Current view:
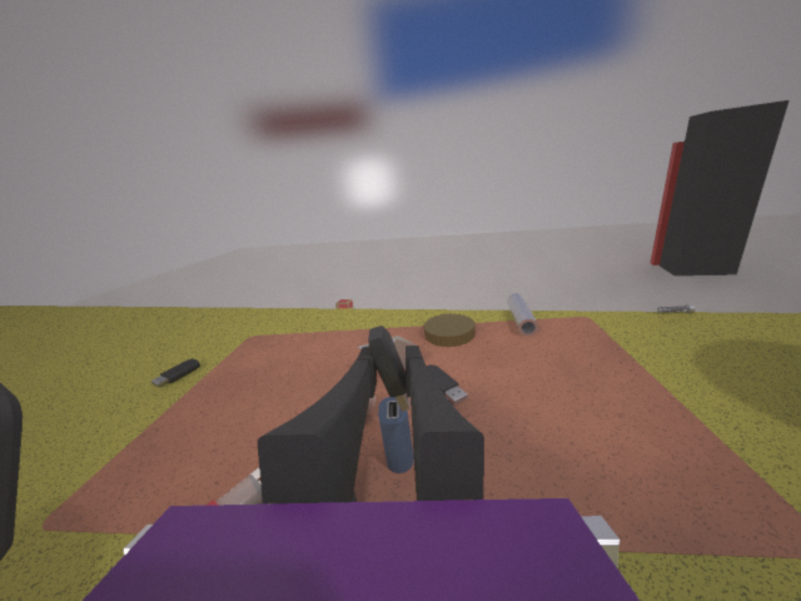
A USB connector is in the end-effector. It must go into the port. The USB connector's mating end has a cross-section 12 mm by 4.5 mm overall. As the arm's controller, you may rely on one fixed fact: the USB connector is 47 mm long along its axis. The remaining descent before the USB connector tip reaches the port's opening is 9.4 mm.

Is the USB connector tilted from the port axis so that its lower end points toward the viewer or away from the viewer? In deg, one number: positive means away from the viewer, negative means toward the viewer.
3
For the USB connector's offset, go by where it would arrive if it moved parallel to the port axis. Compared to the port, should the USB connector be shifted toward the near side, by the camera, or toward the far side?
Toward the far side, 7 mm.
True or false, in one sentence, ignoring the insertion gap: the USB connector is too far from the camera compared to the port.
False, it is not too far from the camera.
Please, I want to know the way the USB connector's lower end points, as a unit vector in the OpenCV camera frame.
[0.31, 0.85, 0.42]
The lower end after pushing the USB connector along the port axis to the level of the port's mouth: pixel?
(407, 416)
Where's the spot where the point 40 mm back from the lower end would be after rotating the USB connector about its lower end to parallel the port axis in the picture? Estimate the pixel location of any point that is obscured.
(396, 337)
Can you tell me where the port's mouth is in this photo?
(392, 409)
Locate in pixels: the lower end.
(405, 402)
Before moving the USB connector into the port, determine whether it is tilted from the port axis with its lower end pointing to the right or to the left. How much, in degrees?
right, 12°
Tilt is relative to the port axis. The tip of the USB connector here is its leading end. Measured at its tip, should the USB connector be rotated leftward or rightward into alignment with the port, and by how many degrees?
Leftward, 12°
